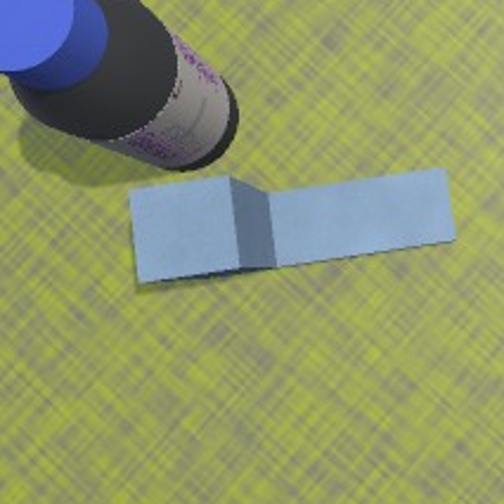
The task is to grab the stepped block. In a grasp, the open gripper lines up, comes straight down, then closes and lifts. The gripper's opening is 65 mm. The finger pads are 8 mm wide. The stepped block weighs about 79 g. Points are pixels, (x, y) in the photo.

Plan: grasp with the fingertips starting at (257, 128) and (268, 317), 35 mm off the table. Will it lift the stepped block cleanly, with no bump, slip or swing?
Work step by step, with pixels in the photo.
Way in: clear.
The fingers overlap it by 36 mm from their tips.
Width at the pads: 27 mm
Once gripped, the pads press on it head-on.
Weight: about 79 g
Center of mass: (271, 228), 2 mm horizontally from the middle of where it's gripped
The pads can hold that.
Answer: Yes
